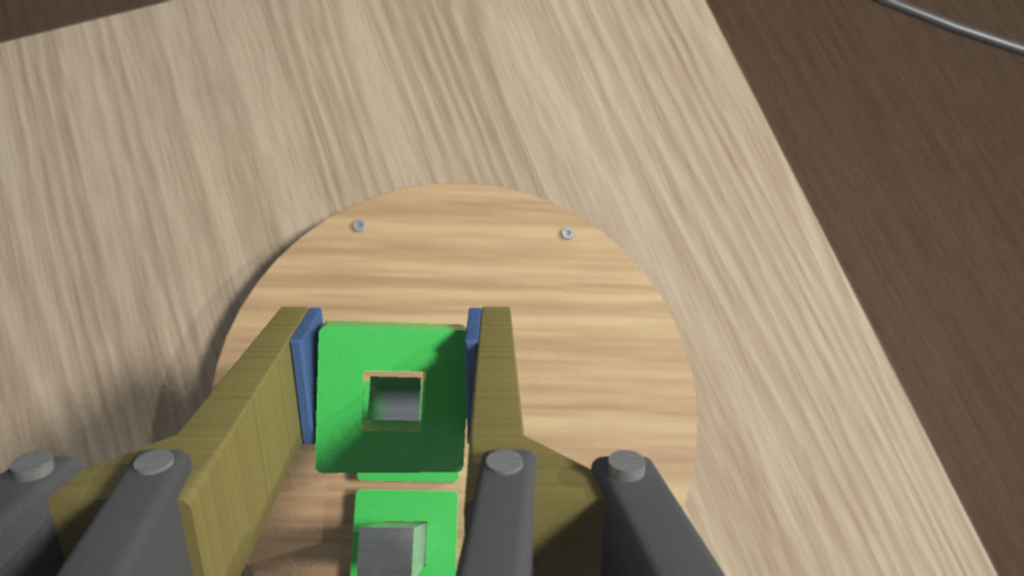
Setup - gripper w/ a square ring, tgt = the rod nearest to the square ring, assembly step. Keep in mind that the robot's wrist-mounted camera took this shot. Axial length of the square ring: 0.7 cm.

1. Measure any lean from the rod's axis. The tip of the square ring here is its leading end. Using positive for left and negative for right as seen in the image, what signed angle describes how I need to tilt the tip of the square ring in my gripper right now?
-6°
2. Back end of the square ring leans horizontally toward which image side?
Right
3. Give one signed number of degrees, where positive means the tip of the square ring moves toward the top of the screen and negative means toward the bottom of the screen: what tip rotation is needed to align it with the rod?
-23
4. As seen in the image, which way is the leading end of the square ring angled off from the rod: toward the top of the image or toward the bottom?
top
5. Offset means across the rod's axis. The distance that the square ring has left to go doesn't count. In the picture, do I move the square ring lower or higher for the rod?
Move it lower in the picture.
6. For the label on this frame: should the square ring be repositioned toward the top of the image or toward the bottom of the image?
Bottom
